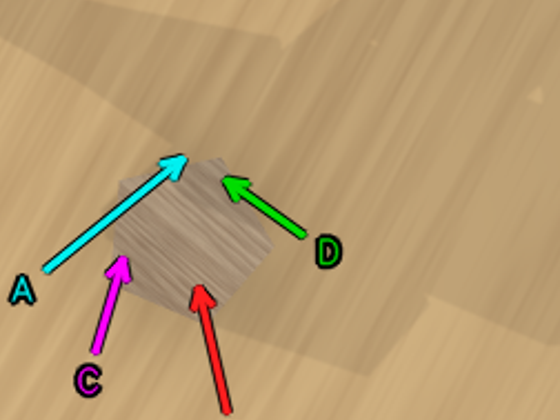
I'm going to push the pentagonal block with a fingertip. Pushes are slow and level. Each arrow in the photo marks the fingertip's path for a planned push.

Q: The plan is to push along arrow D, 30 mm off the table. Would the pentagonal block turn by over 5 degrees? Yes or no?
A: Yes
